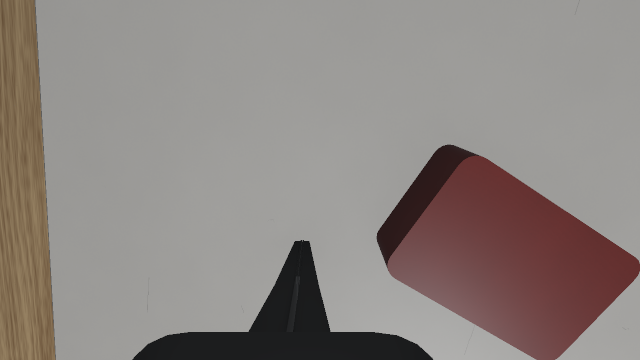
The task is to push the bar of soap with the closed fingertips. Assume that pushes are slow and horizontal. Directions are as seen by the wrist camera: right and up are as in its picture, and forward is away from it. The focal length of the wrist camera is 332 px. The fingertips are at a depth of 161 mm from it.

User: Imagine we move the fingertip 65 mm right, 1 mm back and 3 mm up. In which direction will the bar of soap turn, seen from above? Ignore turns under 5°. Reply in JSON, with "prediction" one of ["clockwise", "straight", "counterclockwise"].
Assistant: {"prediction": "straight"}

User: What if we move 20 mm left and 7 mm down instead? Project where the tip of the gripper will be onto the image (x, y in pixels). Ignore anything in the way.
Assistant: [261, 268]
